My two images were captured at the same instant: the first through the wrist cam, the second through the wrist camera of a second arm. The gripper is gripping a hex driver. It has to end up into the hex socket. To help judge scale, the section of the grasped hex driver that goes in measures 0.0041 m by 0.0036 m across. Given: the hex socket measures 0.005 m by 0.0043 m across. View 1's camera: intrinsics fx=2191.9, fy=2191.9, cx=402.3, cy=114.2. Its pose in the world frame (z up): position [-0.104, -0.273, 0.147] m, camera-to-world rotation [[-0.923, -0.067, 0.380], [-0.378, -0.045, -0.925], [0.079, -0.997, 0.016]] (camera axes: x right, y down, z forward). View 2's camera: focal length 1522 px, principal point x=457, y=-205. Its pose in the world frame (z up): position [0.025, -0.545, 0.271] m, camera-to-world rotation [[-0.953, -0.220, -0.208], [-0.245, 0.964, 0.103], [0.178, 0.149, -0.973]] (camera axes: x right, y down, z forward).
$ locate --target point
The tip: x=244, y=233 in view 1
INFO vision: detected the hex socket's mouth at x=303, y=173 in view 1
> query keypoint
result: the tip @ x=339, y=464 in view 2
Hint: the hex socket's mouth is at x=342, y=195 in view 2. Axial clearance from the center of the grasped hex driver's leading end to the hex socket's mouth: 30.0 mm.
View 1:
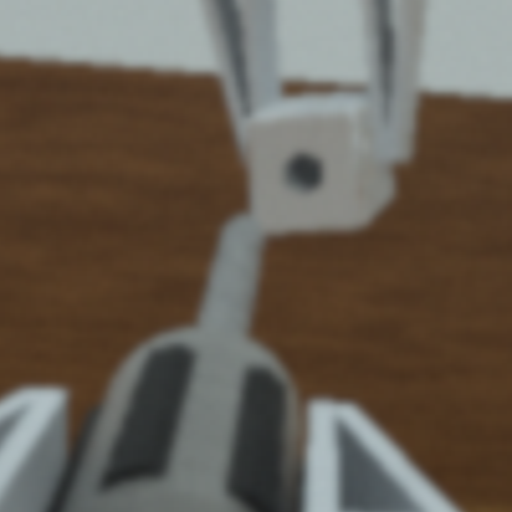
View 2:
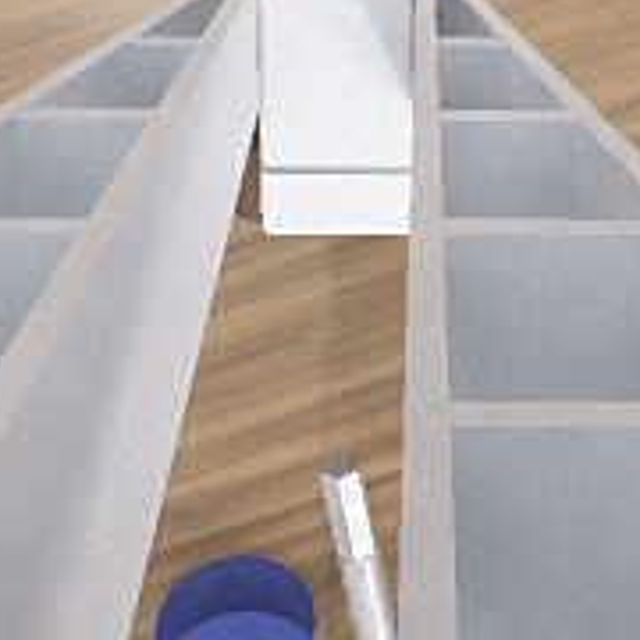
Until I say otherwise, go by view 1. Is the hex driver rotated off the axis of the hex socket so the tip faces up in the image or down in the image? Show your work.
Tip at x=244, y=233
50 mm back along its center line: x=216, y=357
If it were straight, that would be at x=106, y=338
The difference has a component of 17.1 px down in the image
At about 13.02 px/mm, that's 17.1 / 13.02 = 1.3 mm
Its back end leans asin(1.3 / 50) = 1° that way, so its tip points up in the image
=> Up
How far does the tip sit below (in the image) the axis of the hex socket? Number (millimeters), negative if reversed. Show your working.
Tip at x=244, y=233, hex socket at x=303, y=173
Gap along the axis ≈ 30.0 mm
Pushed straight in, it lands at x=300, y=190
Its miss has a component of 16.7 px down in the image
Scale that way ≈ 8.89 px/mm
Offset = 16.7 / 8.89 = 1.9 mm
=> 1.9
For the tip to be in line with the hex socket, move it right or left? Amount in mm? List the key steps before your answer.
Tip at x=244, y=233, hex socket at x=303, y=173
Gap along the axis ≈ 30.0 mm
Pushed straight in, it lands at x=300, y=190
Its miss has a component of 3.5 px left
Scale that way ≈ 8.83 px/mm
Offset = 3.5 / 8.83 = 0.4 mm
=> Right, 0.4 mm
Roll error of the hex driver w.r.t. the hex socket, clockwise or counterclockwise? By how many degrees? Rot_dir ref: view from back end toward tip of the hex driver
Unclear from this view: probably between 14° clockwise and 19° counterclockwise. I'd look again from closer, or from another side.
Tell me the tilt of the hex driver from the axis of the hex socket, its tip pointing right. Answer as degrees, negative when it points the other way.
-10
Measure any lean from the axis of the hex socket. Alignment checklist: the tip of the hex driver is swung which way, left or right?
left
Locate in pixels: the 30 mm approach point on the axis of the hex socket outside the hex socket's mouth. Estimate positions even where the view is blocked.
x=248, y=214
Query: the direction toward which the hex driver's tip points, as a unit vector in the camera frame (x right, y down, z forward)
[-0.03, -0.13, 0.99]
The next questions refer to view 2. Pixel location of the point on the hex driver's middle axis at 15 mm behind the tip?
x=365, y=585
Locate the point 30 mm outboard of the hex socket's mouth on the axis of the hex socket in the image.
x=344, y=477
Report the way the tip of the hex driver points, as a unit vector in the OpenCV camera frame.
[-0.15, -0.94, -0.32]
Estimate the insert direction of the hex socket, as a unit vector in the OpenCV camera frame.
[0.01, -0.96, -0.28]
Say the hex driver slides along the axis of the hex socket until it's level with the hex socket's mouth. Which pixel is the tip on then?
x=336, y=184
